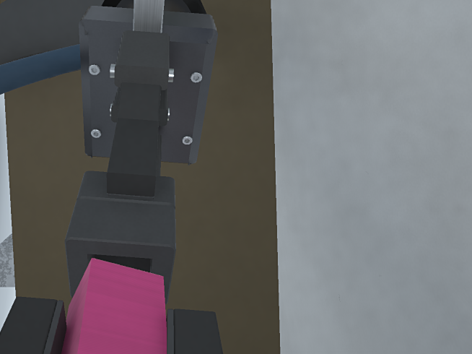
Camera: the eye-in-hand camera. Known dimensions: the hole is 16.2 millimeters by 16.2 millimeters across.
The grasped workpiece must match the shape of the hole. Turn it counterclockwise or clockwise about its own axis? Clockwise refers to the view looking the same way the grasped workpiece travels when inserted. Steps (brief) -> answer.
Across its tip, its midline runs from [82, 280] to [146, 296]
Matched to the hole, that would run from [81, 288] to [149, 289]
So it's rolled about 19° clockwise
Answer: counterclockwise
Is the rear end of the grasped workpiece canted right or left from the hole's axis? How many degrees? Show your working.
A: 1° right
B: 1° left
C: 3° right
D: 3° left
Tip at [115, 288]
10 mm back along its center line: [111, 338]
If it were straight, that would be at [108, 341]
The difference has a component of 3.0 px right
At about 5.32 px/mm, that's 3.0 / 5.32 = 0.6 mm
Its rear end leans asin(0.6 / 10) = 3° that way, so its tip points left
Answer: C
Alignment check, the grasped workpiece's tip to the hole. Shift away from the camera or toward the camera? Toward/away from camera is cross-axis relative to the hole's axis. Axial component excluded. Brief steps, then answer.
Tip at [115, 288], hole at [119, 275]
Gap along the axis ≈ 11.3 mm
Pushed straight in, it lands at [121, 242]
Its miss has a component of 33.2 px toward the camera
Scale that way ≈ 2.43 px/mm
Offset = 33.2 / 2.43 = 13.7 mm
Answer: away
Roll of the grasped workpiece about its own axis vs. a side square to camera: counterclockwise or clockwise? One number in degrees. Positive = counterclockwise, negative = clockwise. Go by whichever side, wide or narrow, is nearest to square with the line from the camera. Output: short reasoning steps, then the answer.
Across its tip, its midline runs from [82, 280] to [146, 296]
Square to the camera, that would run from [81, 287] to [149, 289]
So it's rolled about 17° clockwise
Answer: -17
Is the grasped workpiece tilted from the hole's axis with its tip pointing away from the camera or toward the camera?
away
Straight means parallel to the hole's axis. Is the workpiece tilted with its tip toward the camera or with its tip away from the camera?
It's tilted 6° with its tip away from the camera.
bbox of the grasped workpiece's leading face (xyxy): [72, 258, 159, 316]
